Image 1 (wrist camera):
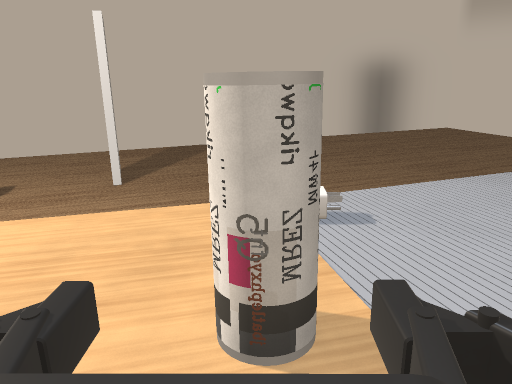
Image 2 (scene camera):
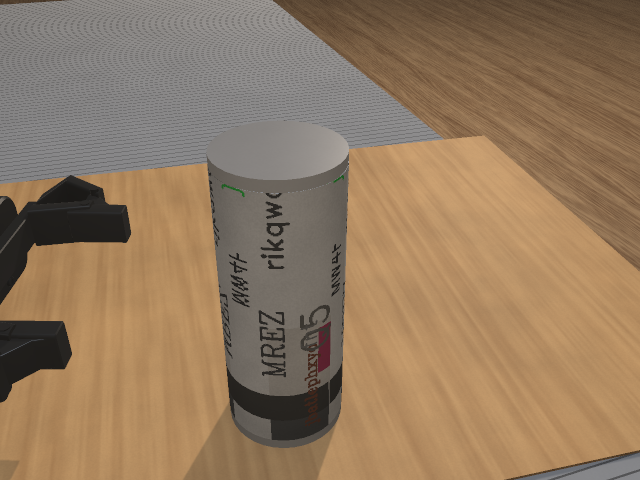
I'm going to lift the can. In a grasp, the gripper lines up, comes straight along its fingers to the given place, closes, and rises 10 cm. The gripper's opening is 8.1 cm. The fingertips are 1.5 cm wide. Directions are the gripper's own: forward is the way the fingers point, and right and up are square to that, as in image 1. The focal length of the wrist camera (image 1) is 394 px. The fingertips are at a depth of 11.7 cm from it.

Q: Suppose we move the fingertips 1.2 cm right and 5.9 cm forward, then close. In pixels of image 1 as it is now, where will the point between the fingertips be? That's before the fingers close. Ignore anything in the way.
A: (271, 231)

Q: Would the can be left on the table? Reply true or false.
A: true

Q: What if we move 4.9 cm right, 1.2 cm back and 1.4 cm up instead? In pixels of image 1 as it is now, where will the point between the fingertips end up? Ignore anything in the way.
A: (422, 283)

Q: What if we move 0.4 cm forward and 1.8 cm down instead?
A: (235, 347)

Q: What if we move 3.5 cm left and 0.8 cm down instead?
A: (119, 329)
